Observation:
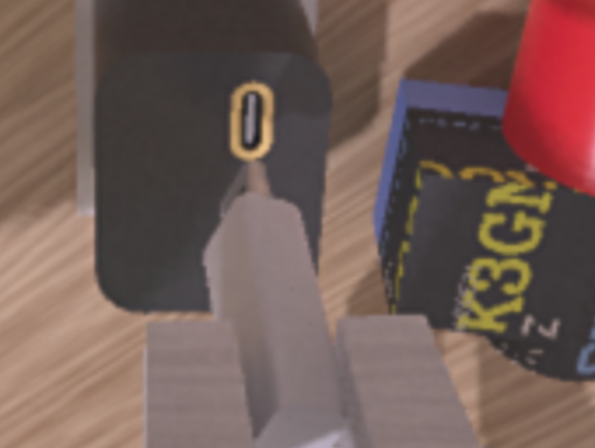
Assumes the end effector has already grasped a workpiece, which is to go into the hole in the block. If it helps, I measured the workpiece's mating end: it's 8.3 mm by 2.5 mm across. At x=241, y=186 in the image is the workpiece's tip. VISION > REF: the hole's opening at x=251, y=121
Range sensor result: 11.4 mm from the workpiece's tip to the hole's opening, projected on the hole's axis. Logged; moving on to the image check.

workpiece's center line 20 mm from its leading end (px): x=270, y=326
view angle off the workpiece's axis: 43 degrees
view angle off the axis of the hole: 33 degrees
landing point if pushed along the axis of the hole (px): x=230, y=130

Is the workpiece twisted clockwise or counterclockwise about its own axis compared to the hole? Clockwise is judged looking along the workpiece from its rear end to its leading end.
clockwise

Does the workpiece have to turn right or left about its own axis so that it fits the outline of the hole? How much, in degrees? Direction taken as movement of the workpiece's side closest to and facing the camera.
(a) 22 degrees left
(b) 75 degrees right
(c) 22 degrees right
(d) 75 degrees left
a

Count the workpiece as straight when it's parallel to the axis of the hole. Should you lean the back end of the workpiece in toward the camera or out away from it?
toward

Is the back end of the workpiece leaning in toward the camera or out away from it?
away

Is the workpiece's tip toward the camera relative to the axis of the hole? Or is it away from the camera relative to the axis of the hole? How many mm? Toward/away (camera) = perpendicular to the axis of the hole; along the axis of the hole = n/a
1 mm away

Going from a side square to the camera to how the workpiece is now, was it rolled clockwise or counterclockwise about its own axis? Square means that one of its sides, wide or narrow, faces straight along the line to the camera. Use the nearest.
clockwise

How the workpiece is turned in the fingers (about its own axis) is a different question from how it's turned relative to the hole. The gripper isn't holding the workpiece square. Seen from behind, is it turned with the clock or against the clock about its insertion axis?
It's turned with the clock.
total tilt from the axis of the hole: 7 degrees
